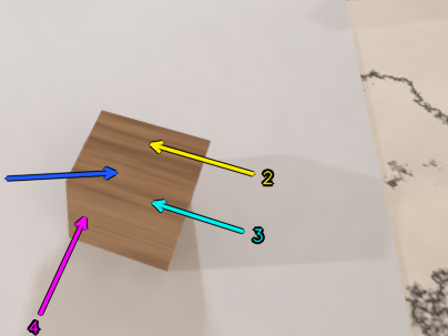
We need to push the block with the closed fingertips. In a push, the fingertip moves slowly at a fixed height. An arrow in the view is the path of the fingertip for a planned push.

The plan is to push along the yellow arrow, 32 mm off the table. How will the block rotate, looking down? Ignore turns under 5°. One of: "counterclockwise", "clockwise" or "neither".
counterclockwise
